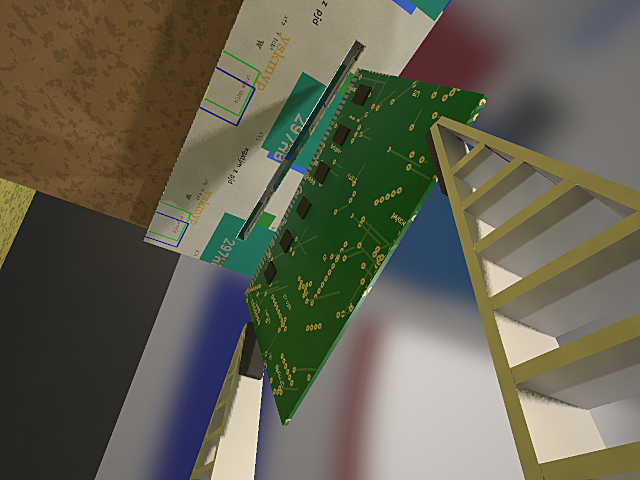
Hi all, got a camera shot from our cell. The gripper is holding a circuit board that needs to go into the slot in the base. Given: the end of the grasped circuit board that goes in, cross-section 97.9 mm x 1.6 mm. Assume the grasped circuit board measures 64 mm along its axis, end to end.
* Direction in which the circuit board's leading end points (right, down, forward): [-0.33, -0.46, 0.83]
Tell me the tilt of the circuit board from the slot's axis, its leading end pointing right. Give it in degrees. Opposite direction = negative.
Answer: -14.4
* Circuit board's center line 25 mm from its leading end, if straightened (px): (300, 234)
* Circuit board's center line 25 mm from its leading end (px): (318, 219)
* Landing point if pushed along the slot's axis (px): (294, 167)
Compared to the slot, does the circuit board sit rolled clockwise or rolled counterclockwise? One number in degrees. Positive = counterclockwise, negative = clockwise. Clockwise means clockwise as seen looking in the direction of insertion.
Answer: 0.0
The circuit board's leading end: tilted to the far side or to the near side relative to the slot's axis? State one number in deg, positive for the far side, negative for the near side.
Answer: 11.5
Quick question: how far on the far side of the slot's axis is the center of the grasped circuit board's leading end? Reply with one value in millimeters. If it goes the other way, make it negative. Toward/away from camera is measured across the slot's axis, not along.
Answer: 4.7
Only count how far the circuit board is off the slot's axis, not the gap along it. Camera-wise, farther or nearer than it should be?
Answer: Farther
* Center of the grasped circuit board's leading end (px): (296, 192)
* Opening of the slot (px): (290, 158)
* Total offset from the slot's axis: 5.0 mm
